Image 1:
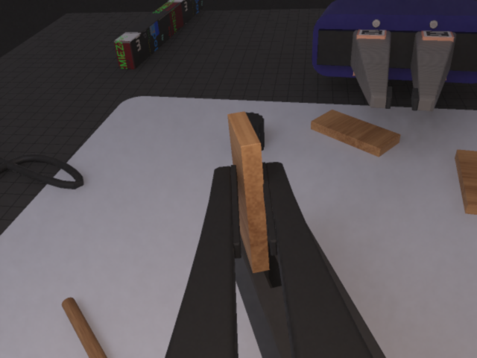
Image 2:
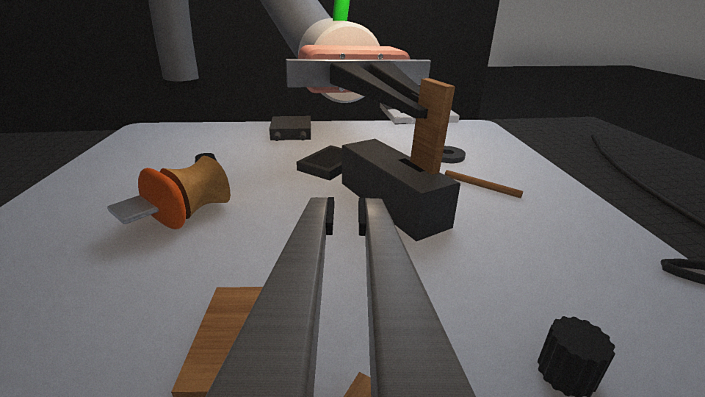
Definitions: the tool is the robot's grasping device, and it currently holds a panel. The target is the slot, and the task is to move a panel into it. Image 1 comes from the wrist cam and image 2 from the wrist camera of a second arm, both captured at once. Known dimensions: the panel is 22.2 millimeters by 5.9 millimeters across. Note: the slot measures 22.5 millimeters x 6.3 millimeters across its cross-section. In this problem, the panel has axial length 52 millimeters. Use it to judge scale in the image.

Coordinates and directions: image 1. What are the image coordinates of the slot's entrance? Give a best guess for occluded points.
(269, 263)
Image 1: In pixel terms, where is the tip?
(254, 250)
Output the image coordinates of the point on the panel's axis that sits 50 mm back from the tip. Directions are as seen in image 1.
(243, 132)
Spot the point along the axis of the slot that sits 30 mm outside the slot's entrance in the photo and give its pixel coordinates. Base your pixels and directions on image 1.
(268, 197)
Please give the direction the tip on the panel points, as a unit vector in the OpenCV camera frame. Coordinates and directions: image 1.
[0.10, 0.82, 0.57]
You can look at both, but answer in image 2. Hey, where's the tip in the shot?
(424, 167)
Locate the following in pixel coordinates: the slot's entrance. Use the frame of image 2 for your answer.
(412, 164)
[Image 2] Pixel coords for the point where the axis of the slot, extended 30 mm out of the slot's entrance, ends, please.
(416, 118)
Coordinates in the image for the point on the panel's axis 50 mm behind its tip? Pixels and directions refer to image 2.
(437, 85)
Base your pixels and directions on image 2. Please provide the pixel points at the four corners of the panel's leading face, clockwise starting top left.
(409, 161), (417, 160), (439, 173), (431, 175)
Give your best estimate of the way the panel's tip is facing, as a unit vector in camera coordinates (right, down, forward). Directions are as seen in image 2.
[-0.05, 0.88, 0.48]
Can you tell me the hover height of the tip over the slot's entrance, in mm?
0 mm
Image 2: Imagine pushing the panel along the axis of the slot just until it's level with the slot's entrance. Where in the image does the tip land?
(424, 167)
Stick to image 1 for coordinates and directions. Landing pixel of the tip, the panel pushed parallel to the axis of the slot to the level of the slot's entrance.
(254, 251)
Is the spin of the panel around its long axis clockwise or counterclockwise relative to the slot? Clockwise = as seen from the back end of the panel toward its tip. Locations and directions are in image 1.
Clockwise
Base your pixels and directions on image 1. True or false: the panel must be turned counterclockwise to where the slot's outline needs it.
True
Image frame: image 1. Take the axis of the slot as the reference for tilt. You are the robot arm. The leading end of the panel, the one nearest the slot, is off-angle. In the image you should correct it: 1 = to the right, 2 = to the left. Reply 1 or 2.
2
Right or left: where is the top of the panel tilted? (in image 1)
left
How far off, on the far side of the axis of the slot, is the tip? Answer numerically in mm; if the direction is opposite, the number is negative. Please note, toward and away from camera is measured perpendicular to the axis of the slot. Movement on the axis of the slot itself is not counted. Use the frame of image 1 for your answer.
+6
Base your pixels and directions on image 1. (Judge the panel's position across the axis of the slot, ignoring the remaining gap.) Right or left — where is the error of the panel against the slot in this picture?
Left
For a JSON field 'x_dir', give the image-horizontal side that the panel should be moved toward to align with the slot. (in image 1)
right
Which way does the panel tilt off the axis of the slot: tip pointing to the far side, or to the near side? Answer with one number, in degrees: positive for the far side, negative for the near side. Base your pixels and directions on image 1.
-1
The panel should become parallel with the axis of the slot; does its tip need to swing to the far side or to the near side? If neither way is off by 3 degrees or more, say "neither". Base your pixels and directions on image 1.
neither
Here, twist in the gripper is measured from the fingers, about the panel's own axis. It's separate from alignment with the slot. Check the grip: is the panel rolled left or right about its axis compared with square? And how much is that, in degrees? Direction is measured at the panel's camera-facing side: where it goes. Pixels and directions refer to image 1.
Right, 10 degrees
